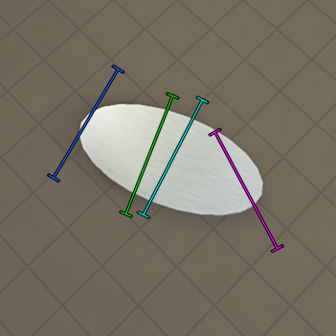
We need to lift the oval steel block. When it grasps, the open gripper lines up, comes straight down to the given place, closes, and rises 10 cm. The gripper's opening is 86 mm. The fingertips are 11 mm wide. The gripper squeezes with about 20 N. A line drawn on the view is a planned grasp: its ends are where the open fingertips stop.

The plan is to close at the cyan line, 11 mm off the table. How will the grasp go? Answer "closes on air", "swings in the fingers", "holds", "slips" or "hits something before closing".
holds
